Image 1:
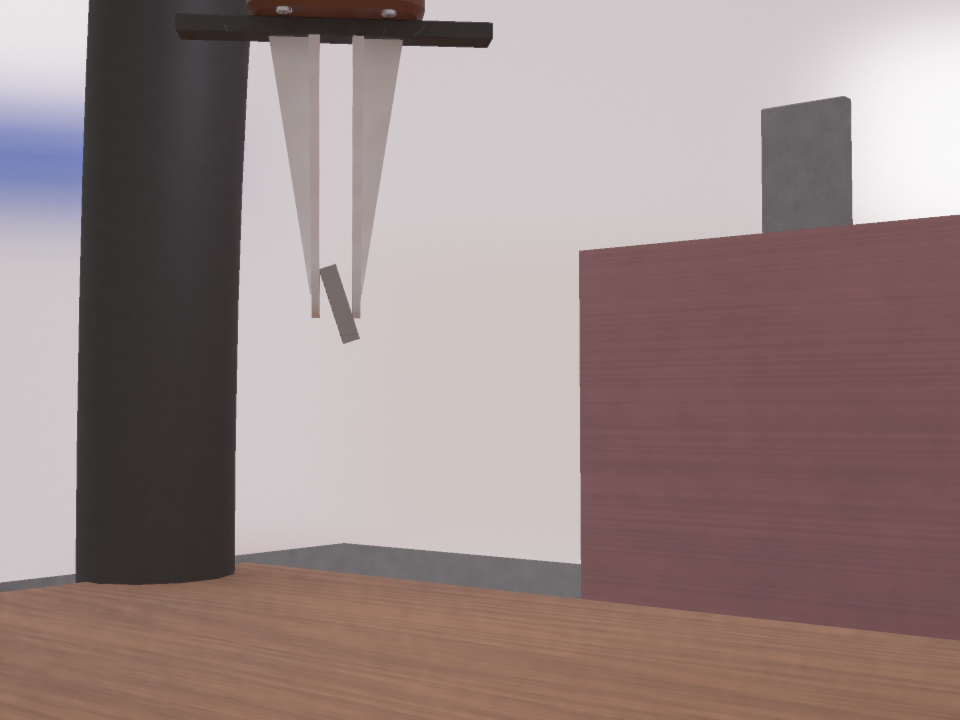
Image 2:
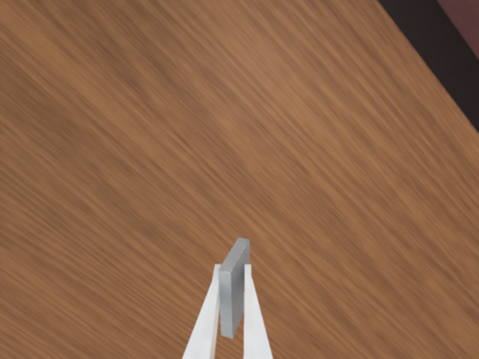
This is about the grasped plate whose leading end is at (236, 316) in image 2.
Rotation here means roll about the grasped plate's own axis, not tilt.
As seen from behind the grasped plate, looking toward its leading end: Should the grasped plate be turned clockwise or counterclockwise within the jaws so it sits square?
Counterclockwise
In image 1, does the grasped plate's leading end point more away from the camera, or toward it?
Toward
